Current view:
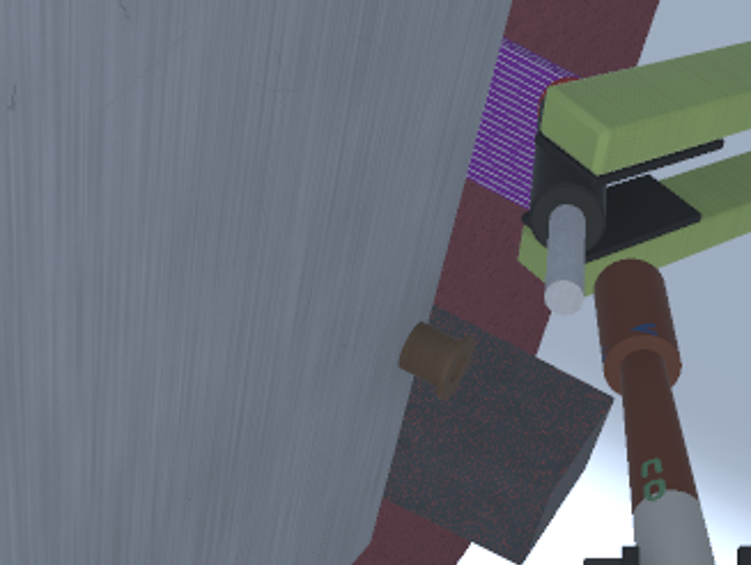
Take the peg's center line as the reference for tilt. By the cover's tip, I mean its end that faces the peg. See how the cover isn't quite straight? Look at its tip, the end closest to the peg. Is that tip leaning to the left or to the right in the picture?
Left
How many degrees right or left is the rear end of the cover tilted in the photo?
4° right.
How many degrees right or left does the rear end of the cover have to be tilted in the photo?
4° left.
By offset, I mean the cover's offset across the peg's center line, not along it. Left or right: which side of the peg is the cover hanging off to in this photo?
right
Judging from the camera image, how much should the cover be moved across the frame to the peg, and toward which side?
10 mm toward the left
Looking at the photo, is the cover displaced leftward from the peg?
No
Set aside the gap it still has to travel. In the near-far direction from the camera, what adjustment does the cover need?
Move it farther from the camera.
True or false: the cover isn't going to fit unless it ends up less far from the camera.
False
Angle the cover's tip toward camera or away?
away
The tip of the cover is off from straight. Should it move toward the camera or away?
away
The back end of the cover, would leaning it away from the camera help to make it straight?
No
